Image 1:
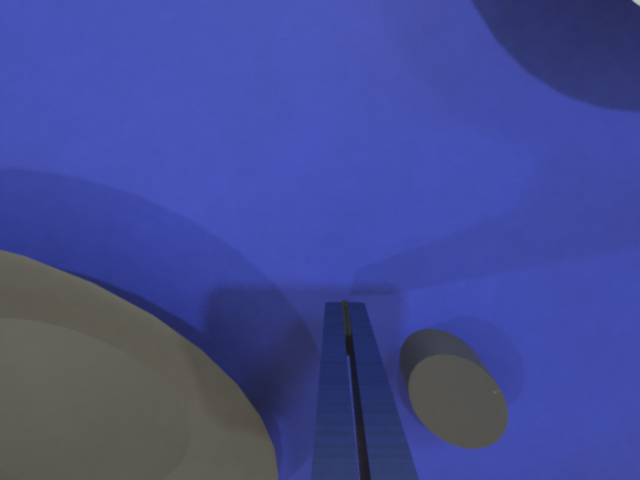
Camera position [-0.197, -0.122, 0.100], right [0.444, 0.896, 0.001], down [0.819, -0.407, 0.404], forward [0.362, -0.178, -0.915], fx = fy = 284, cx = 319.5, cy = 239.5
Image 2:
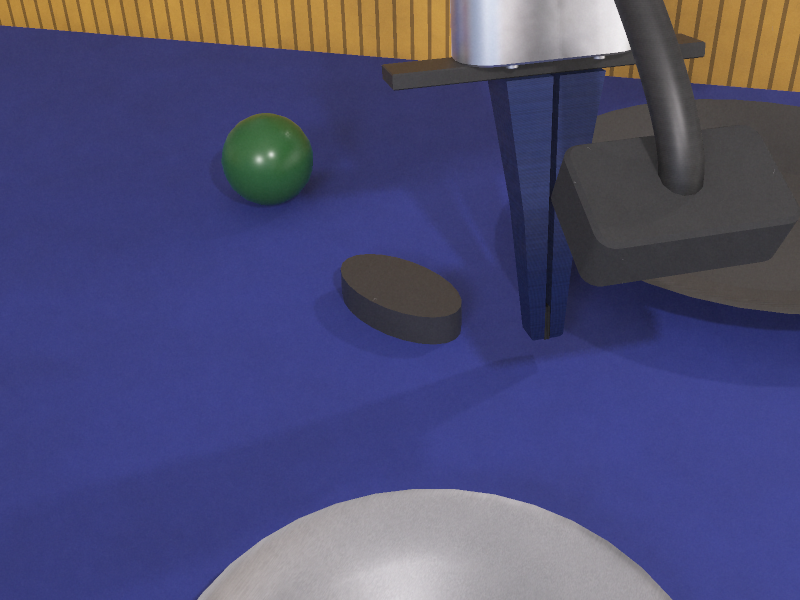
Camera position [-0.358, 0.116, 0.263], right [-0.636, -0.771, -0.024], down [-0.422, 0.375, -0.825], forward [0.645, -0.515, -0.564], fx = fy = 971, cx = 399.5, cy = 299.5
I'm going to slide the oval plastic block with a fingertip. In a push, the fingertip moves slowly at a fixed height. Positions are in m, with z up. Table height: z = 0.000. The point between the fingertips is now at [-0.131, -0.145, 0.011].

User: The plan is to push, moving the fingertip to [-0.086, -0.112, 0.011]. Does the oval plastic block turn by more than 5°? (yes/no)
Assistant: yes

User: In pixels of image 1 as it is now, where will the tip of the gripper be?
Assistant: [458, 360]

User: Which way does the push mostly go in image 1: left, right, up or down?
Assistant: right

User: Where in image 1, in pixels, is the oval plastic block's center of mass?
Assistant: [452, 391]

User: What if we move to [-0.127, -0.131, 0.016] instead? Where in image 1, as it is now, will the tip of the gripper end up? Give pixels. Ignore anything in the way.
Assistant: [383, 314]

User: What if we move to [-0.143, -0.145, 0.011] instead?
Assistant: [329, 286]
